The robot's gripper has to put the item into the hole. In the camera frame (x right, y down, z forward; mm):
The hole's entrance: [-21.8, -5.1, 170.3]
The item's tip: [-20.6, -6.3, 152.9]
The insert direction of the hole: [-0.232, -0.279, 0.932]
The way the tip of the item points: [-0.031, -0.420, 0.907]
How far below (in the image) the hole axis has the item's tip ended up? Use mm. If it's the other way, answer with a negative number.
-6.2

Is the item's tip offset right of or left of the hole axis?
Left

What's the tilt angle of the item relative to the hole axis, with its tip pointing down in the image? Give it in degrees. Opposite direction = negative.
-8

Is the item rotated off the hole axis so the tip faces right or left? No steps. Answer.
Right
